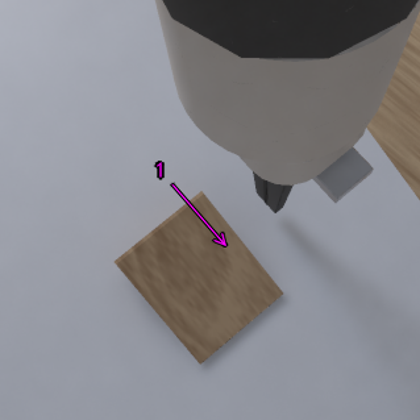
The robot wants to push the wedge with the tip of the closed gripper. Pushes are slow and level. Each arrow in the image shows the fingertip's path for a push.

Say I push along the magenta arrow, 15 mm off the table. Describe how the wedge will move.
It slides, and turns clockwise by about 40° (seen from above).
